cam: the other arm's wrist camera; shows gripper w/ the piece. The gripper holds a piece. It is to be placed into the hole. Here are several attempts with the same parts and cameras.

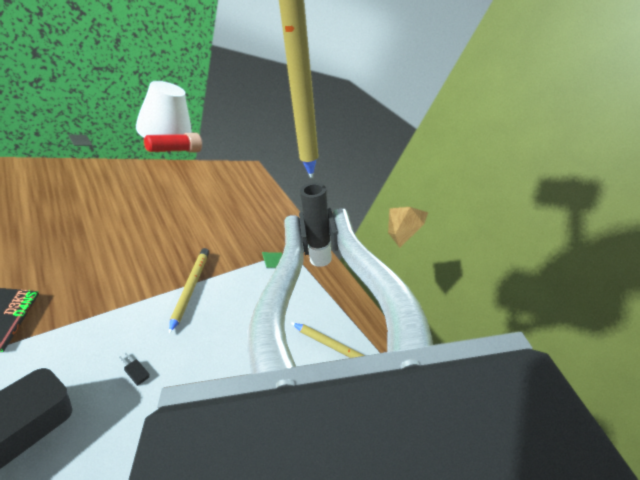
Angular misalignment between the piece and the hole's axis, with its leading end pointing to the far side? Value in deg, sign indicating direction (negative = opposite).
0
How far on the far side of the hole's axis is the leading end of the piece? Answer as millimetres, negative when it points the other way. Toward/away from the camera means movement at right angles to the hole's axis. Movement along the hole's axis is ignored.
-1
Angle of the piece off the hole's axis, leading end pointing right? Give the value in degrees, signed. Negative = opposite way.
0
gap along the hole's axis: 7 mm

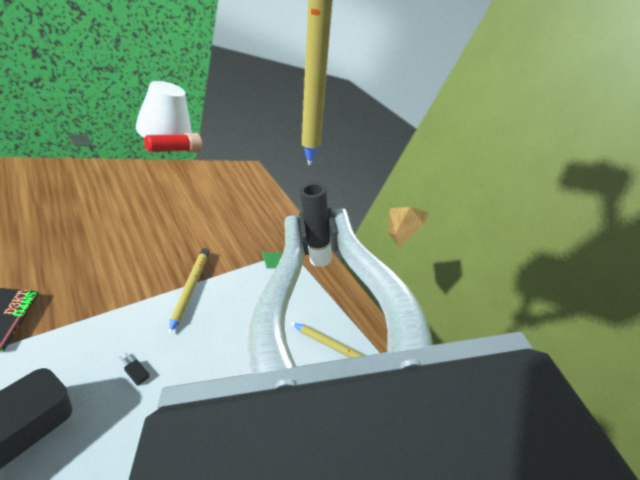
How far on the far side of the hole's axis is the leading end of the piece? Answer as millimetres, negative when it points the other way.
4
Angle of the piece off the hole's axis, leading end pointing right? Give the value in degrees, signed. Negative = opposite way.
-9
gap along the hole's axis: 10 mm

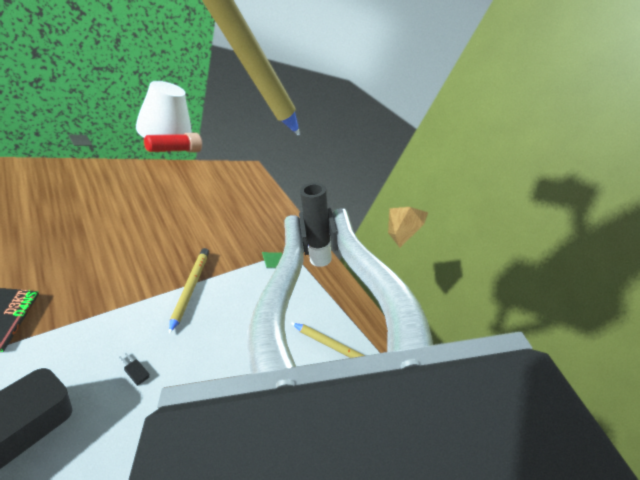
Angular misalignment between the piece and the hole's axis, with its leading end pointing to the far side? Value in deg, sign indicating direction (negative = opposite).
6
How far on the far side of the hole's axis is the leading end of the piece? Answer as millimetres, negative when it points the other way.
-2
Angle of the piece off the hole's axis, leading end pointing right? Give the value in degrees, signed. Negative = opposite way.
22
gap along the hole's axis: 26 mm

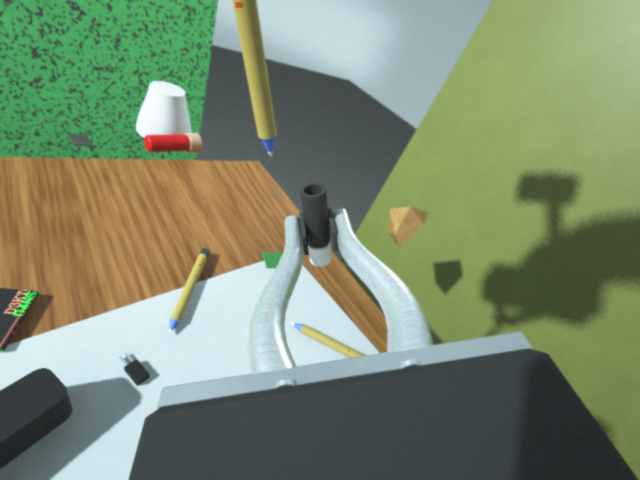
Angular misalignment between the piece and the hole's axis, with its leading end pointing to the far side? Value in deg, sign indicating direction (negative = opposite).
1
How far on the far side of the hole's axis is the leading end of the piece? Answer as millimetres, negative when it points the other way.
11
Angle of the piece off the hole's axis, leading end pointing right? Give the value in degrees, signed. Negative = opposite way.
-2
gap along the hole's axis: 13 mm

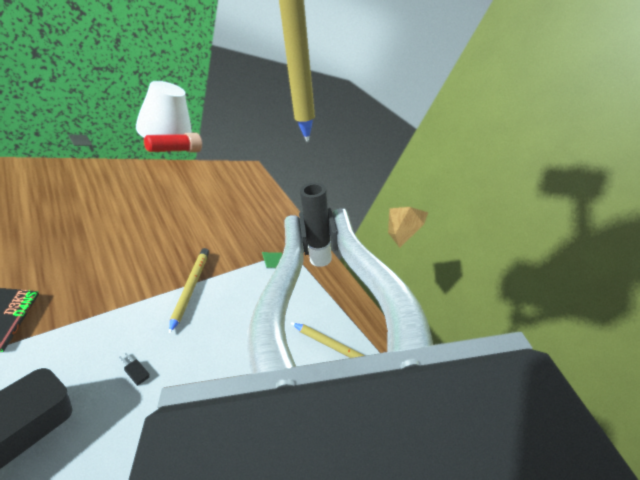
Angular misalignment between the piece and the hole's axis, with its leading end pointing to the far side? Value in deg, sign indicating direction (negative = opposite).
0
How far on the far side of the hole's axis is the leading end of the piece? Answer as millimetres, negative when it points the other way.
0
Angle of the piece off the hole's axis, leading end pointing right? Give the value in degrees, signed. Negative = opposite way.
0
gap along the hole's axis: 23 mm

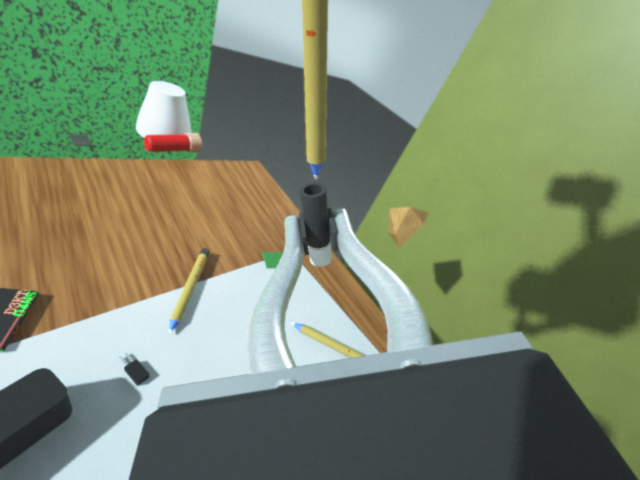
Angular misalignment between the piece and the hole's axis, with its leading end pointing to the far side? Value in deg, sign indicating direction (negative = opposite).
3
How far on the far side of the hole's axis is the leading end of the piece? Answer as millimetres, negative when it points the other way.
-1
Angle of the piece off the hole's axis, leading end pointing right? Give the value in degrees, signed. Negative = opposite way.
-5
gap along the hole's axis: 6 mm
